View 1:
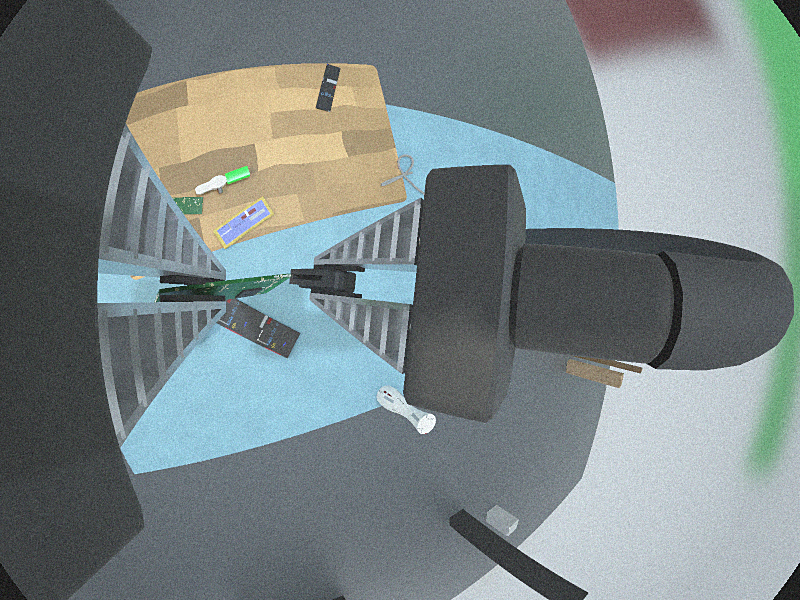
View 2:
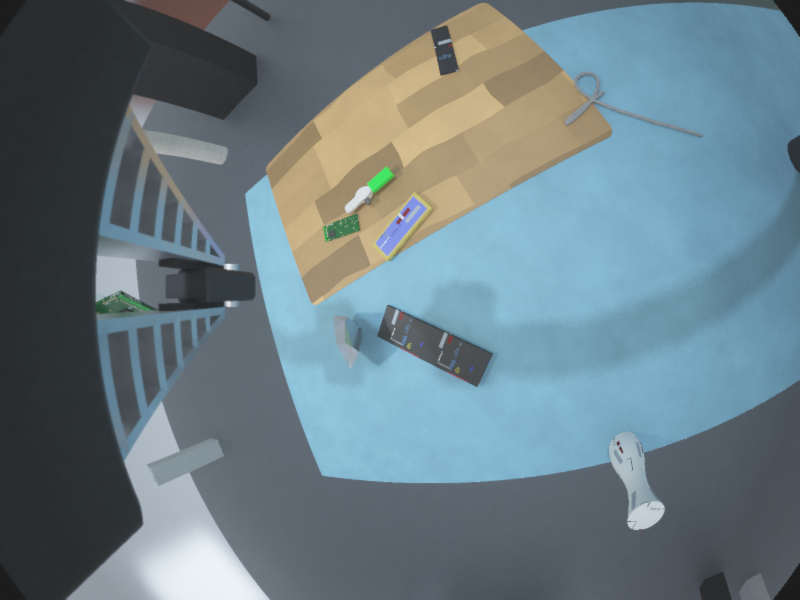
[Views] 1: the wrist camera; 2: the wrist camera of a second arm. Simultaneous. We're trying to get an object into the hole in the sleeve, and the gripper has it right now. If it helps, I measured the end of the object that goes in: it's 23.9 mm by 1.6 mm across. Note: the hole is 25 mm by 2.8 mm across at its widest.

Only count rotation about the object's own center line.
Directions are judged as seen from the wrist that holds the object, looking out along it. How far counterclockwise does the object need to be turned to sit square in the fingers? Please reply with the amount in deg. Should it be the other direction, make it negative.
-16.7
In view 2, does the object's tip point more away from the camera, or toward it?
toward
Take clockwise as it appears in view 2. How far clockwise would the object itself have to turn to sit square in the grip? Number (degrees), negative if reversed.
-16.7
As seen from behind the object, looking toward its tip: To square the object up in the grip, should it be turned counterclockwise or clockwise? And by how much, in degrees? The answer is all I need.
clockwise, 16.7 degrees
